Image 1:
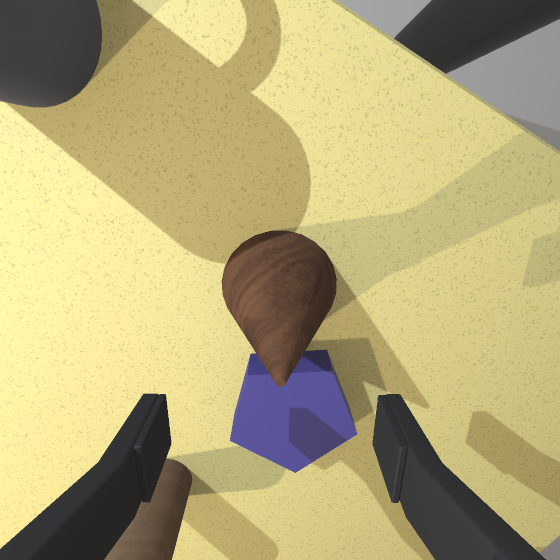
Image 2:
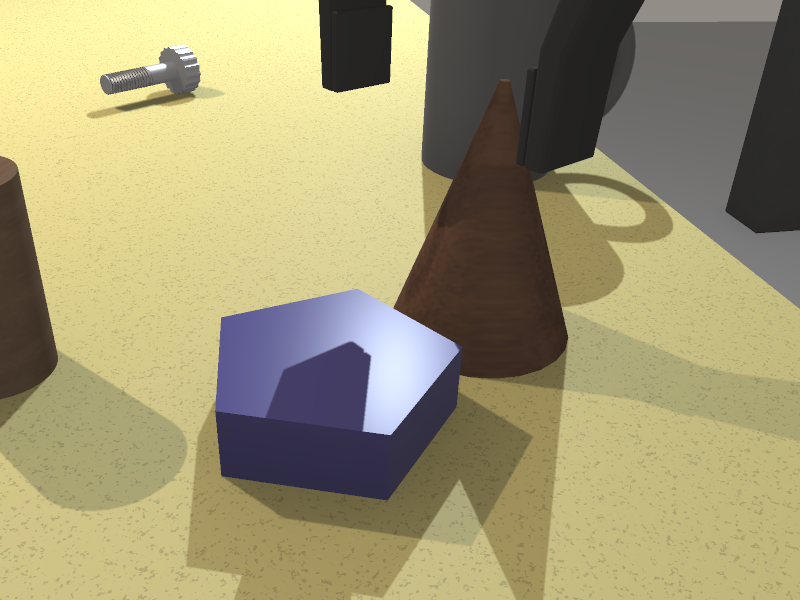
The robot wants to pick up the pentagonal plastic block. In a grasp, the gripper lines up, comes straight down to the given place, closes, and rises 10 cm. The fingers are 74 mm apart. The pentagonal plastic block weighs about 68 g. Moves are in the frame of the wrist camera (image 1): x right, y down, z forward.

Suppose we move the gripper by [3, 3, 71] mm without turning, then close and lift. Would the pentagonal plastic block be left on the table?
No

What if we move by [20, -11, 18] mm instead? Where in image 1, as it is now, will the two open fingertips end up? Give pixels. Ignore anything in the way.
[231, 374] and [412, 375]

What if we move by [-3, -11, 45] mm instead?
[192, 359] and [344, 360]

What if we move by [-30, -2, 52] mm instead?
[142, 375] and [288, 375]

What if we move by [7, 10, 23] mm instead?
[203, 421] and [377, 421]

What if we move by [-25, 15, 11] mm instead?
[113, 446] and [302, 447]

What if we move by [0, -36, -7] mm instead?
[162, 320] and [380, 321]
